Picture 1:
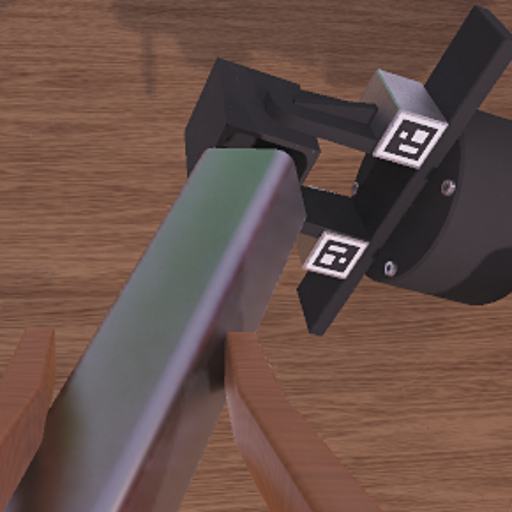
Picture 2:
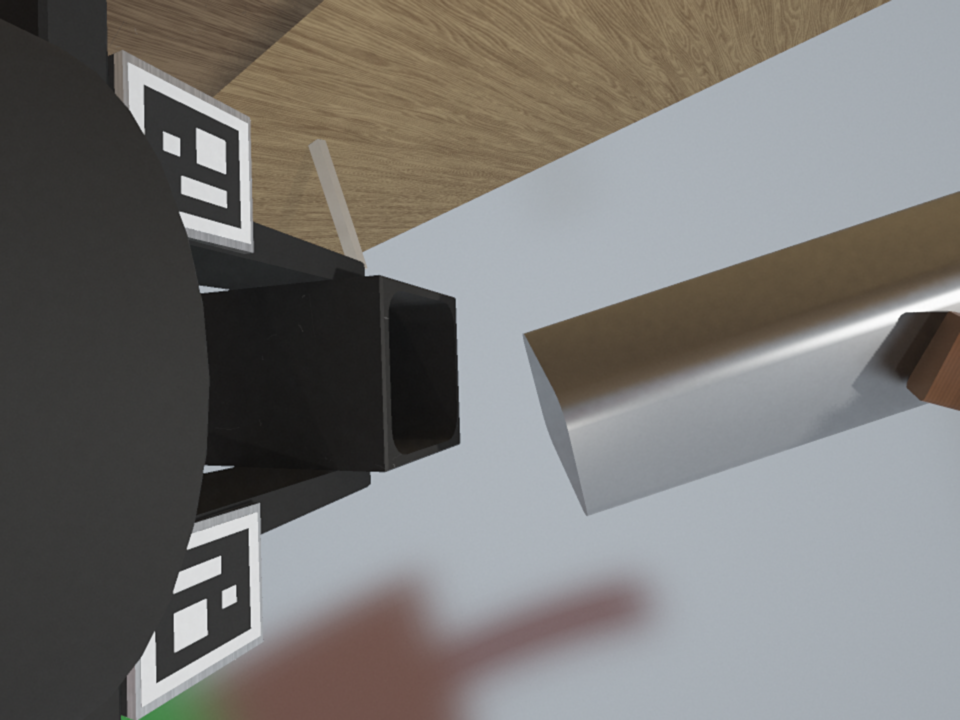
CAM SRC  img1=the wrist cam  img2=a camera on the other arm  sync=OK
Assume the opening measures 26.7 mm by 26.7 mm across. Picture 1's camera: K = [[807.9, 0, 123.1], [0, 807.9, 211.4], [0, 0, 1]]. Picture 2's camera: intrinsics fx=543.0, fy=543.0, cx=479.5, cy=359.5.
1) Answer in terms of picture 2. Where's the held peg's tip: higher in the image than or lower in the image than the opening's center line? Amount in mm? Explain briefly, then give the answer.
Tip at [553, 421], opening at [427, 371]
Gap along the axis ≈ 21.0 mm
Pushed straight in, it lands at [443, 421]
Its miss has a component of 50.0 px toward the bottom of the picture
Scale that way ≈ 5.47 px/mm
Offset = 50.0 / 5.47 = 9.1 mm
Final answer: 9.1 mm lower
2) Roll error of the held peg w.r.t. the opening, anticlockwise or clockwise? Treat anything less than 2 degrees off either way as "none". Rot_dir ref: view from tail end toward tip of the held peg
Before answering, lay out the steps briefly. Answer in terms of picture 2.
Across its tip, its midline runs from [538, 361] to [566, 474]
Matched to the opening, that would run from [529, 350] to [577, 494]
So it's rolled about 36° anticlockwise
Final answer: Anticlockwise
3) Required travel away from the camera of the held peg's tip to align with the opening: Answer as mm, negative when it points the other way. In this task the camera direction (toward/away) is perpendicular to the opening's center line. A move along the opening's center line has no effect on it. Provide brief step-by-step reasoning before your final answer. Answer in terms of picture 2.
Picture 2: tip at [553, 421], opening at [427, 371]
Picture 1: tip at [253, 187], opening at [253, 178]
Let g be the gap along the axis, d the offset away from picture 2's camera, and s the offset downward in picture 2
s ≈ 9.2 mm
In picture 2 it looks 21.8 mm out along the axis: 0.9 g + 0.43 d - 0.02 s = 21.8
In picture 1 it looks -0.4 mm across the axis (right is positive): -0.81 d + 0.58 s = -0.4
Solving: g = 21.0 mm, d = 7.1 mm
Final answer: -7.1
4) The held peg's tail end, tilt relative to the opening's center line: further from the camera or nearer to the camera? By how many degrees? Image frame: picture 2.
19 degrees further
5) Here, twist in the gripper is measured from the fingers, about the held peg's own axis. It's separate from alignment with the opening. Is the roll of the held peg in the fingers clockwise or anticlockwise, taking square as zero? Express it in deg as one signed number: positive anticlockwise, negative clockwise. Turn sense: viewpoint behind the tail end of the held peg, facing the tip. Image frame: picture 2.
19
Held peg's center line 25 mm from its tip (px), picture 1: [221, 249]
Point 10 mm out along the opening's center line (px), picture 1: [257, 197]
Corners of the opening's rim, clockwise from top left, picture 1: [230, 129], [313, 155], [275, 223], [196, 199]
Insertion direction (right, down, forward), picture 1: [0.03, -0.59, 0.81]
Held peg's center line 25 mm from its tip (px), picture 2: [688, 377]
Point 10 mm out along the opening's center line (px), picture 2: [480, 370]
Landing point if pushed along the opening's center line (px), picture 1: [246, 146]
